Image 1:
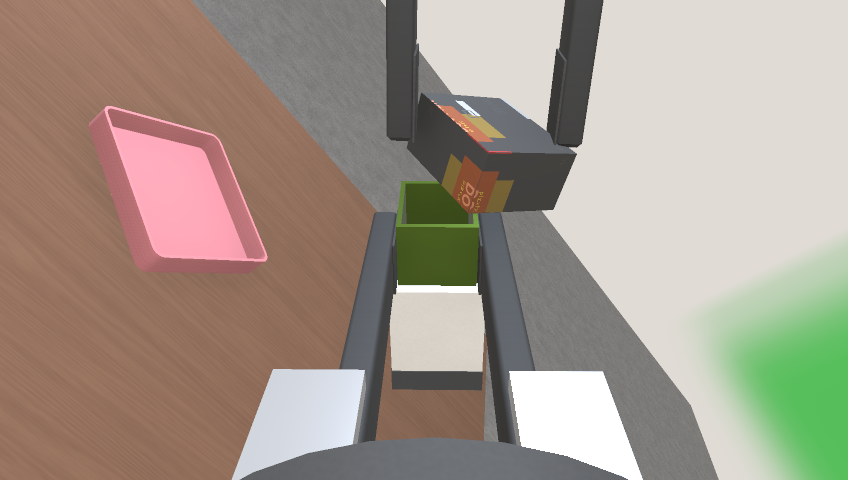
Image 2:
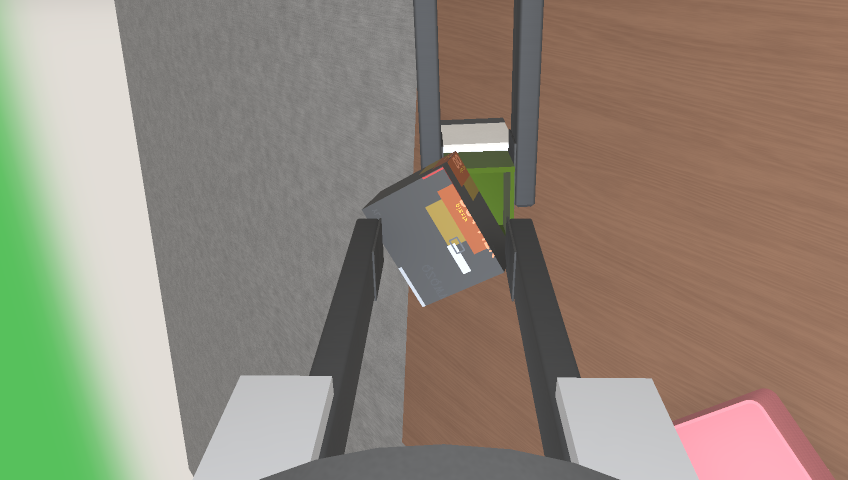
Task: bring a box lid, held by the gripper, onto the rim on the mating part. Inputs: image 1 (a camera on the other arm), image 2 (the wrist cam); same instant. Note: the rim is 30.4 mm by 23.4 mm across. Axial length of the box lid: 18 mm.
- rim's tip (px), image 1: (437, 202)
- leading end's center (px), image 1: (477, 178)
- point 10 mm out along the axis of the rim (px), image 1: (437, 172)
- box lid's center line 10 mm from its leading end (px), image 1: (488, 148)
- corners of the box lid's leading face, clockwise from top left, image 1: (406, 148), (485, 150), (553, 210), (467, 214)
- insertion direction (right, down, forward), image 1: [0.01, 0.86, 0.51]
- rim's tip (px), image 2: (479, 210)
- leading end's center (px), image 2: (445, 219)
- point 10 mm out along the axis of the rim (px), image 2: (482, 221)
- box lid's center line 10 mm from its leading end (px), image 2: (438, 230)
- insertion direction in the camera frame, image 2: [0.00, -0.40, 0.91]
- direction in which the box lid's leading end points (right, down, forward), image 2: [0.26, -0.39, 0.88]
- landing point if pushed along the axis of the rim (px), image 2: (445, 210)
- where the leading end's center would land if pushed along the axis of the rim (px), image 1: (476, 203)
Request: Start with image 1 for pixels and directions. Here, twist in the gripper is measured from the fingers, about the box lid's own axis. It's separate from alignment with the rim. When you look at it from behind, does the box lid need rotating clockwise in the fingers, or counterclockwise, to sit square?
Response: clockwise
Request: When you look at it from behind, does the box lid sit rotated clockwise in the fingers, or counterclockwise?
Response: counterclockwise
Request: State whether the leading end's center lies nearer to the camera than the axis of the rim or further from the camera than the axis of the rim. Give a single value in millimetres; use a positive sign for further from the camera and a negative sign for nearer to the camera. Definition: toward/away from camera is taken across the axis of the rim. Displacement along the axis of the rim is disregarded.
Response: 0
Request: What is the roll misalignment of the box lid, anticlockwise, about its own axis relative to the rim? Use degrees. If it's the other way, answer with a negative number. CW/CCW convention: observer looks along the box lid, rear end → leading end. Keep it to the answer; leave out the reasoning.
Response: 29.4
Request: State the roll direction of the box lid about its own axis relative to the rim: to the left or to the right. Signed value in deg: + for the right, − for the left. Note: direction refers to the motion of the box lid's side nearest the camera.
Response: 29.4
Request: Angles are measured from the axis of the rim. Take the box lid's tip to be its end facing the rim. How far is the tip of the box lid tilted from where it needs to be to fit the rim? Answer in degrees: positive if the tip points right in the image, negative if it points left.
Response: -15.2°
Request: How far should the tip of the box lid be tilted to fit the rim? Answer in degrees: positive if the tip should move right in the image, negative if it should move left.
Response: +15.2°
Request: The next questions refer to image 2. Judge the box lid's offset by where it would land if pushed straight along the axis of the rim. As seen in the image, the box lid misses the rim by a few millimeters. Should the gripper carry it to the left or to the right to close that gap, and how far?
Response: To the right, 12 mm
